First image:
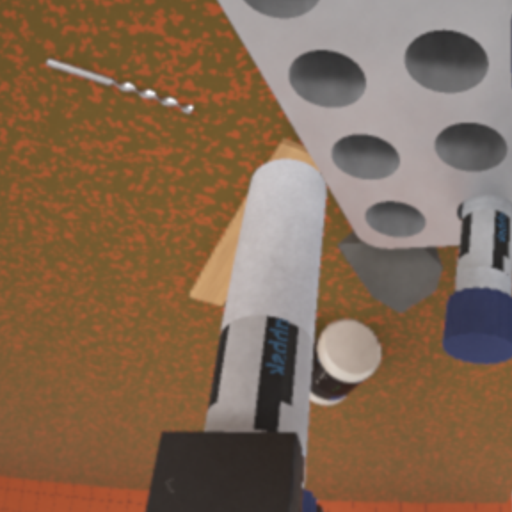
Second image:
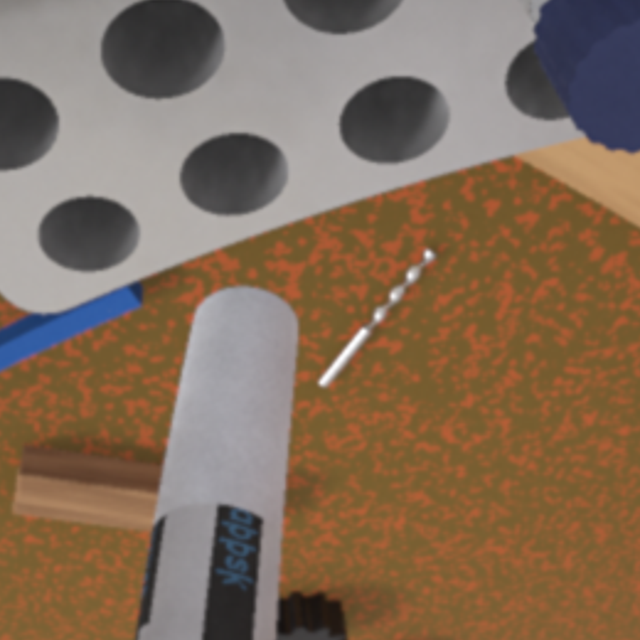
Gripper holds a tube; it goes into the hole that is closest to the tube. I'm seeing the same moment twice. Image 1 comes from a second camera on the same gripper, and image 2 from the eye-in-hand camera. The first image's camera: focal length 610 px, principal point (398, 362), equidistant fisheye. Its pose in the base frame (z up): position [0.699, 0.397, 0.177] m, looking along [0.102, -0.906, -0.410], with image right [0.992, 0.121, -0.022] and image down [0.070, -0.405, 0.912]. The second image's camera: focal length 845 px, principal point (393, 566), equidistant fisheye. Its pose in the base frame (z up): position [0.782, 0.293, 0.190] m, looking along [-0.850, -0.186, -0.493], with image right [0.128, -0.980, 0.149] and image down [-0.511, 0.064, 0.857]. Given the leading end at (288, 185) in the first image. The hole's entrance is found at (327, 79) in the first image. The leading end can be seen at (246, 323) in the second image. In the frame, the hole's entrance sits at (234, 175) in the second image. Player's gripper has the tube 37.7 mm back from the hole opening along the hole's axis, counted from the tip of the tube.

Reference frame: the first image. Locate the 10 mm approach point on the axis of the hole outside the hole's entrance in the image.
(319, 105)

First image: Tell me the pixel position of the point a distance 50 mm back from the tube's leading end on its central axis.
(262, 373)

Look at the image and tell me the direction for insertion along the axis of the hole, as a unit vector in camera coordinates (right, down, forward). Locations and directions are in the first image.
[0.12, -0.92, 0.38]

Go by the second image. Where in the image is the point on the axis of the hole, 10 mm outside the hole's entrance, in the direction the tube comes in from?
(237, 208)

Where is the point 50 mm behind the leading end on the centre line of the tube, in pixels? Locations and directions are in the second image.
(211, 583)

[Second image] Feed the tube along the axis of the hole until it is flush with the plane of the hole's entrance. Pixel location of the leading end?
(232, 182)

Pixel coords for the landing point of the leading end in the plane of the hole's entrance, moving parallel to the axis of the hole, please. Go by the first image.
(321, 78)

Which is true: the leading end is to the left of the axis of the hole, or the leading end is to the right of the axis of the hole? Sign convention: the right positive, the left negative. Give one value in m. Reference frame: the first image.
-0.002

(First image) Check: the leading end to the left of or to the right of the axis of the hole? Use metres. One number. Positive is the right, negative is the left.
-0.002

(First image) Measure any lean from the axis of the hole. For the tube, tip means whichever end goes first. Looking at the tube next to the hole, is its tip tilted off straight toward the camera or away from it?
Its tip is tilted off away from the camera.

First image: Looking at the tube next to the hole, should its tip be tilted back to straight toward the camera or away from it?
Its tip should be tilted back toward the camera.

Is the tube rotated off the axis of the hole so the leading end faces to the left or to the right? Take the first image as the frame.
left

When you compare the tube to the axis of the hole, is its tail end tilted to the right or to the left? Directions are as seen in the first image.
right

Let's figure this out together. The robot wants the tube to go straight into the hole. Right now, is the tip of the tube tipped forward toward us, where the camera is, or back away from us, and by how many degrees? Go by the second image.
Back away from us, 7 degrees.
